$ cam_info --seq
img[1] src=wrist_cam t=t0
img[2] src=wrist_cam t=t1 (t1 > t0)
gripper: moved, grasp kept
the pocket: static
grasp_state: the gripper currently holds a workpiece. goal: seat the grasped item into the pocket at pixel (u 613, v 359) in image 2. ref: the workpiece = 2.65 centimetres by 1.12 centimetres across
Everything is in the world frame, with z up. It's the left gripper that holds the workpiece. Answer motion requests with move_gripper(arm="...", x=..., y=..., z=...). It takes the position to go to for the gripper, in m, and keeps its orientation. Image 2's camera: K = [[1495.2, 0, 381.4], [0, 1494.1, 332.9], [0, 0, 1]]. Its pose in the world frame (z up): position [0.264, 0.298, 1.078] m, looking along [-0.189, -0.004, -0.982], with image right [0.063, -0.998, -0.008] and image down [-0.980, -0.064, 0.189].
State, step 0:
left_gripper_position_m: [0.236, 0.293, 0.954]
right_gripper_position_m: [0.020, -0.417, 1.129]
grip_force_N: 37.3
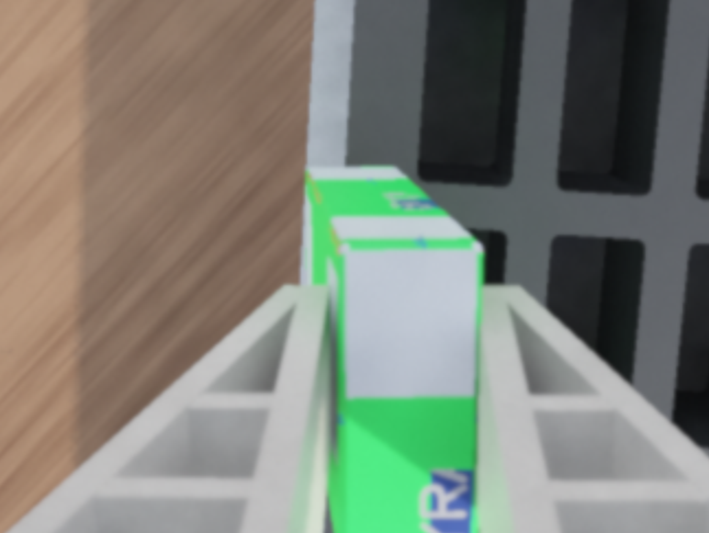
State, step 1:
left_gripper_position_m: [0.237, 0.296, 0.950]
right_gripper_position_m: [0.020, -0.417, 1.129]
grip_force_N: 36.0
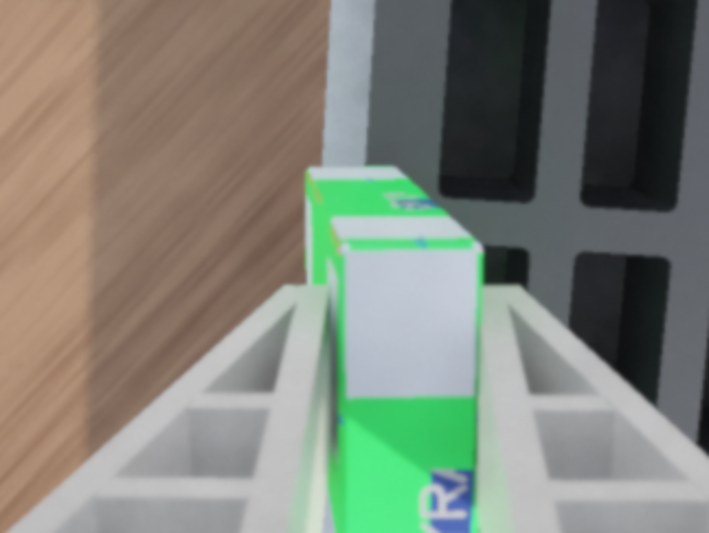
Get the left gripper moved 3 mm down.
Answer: move_gripper(arm="left", x=0.237, y=0.296, z=0.947)
